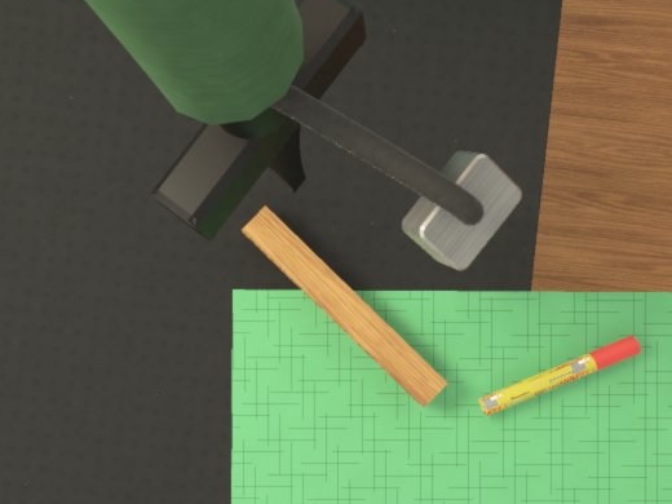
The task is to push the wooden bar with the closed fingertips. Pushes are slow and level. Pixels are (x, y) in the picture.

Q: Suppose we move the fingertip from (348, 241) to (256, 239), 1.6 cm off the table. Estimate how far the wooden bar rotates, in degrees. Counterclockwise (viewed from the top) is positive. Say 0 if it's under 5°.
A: 13
